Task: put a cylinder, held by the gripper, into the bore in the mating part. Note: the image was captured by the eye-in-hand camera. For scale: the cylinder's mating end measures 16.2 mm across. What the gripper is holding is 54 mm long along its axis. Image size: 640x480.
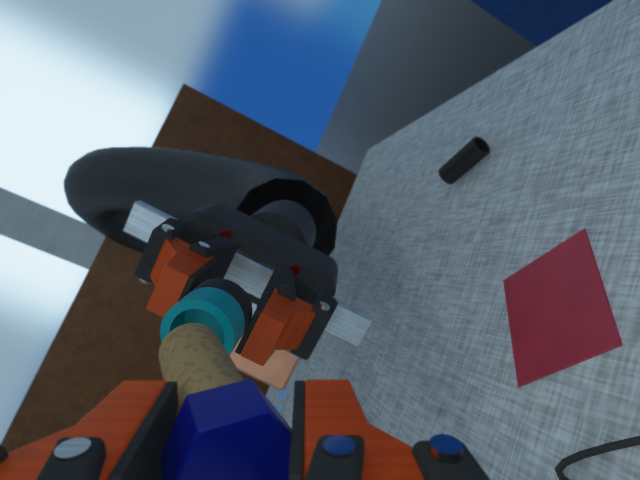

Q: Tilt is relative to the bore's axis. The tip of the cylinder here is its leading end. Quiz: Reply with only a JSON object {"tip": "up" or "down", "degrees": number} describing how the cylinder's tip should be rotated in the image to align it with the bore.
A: {"tip": "up", "degrees": 1.6}
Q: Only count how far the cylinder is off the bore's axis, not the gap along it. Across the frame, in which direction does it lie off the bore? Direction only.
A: right
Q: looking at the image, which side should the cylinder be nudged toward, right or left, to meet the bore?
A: left
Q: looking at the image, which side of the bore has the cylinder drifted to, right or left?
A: right
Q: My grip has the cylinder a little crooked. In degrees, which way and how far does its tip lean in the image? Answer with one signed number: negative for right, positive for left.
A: 29.2°
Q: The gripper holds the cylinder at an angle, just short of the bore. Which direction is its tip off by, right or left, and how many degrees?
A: Left, 29.2 degrees
